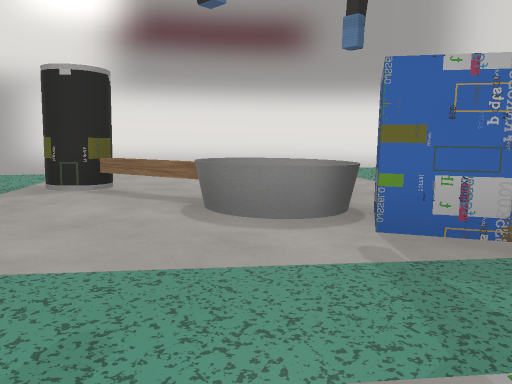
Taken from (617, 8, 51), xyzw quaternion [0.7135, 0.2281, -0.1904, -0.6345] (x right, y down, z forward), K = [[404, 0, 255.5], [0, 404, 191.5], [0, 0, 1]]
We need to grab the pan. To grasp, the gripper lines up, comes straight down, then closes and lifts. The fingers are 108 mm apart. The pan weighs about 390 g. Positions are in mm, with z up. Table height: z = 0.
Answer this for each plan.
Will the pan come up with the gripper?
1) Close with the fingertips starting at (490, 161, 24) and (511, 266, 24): No.
